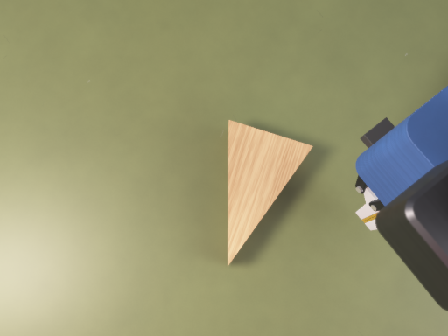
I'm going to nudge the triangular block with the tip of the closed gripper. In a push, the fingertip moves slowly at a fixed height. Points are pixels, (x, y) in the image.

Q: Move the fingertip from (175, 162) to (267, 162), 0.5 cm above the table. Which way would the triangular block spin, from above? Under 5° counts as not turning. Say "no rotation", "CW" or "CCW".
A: CW
